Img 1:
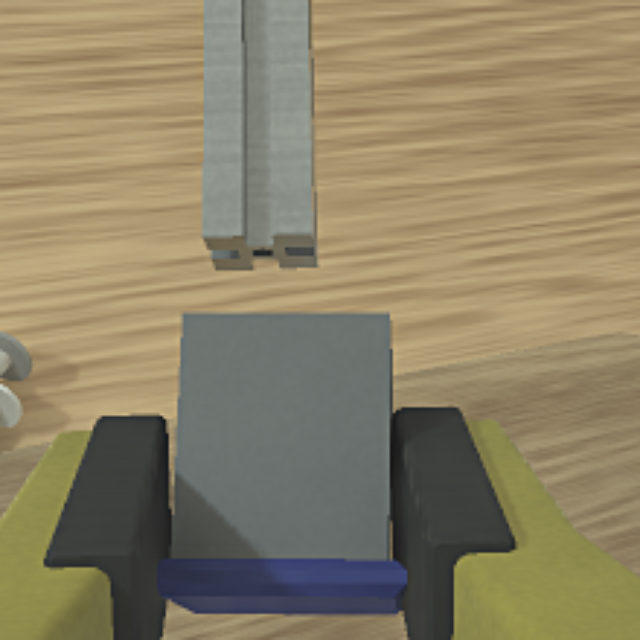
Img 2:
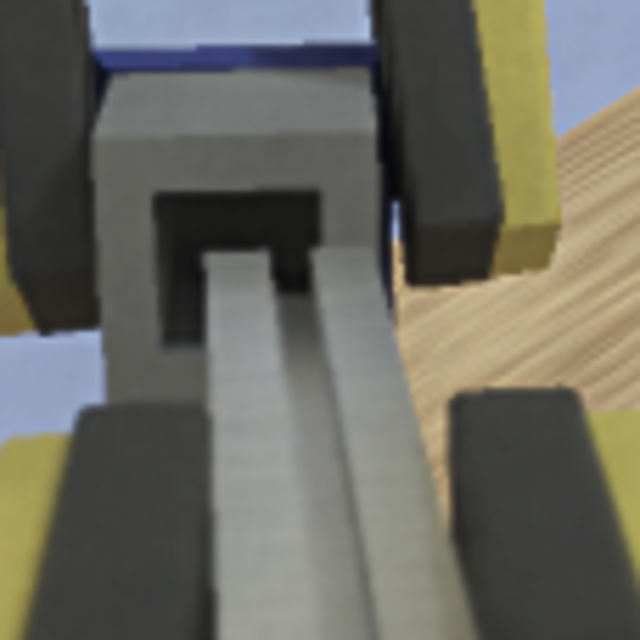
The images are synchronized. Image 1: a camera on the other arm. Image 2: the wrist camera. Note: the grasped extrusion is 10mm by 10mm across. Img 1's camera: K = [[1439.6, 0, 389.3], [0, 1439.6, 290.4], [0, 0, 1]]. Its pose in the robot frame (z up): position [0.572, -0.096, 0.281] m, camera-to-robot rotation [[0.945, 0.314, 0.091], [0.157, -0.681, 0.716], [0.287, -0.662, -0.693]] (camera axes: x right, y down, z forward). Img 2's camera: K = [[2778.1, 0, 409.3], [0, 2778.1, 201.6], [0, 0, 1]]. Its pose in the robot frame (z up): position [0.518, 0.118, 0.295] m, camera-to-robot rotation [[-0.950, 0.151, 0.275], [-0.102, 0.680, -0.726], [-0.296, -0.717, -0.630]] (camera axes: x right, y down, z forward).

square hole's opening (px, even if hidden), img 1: (294, 339)
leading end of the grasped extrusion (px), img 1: (262, 253)
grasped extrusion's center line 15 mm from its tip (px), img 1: (261, 107)
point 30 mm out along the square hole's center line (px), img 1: (301, 42)
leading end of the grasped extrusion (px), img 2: (292, 329)
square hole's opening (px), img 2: (239, 271)
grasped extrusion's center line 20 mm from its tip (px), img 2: (306, 434)
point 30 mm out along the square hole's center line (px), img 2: (228, 418)
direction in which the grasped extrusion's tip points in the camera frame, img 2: [-0.08, -0.24, 0.97]
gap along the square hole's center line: 8.8 mm
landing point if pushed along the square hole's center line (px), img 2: (292, 291)
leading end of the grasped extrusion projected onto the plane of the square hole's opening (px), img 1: (259, 342)

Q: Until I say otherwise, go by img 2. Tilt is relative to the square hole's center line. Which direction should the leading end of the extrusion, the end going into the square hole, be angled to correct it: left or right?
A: right

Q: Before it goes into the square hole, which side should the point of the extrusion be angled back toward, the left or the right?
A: It should be angled back toward the right.

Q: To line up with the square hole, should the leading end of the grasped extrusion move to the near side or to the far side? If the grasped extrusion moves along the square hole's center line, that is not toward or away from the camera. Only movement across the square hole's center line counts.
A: near side

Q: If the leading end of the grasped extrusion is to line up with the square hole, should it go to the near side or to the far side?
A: near side

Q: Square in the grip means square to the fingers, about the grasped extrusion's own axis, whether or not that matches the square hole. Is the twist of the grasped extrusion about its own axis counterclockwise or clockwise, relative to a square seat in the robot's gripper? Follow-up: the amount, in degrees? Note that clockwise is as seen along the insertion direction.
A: 0°

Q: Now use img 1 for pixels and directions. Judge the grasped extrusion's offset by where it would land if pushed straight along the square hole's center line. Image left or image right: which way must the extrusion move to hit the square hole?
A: Image right

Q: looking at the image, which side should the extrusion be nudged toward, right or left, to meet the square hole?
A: right
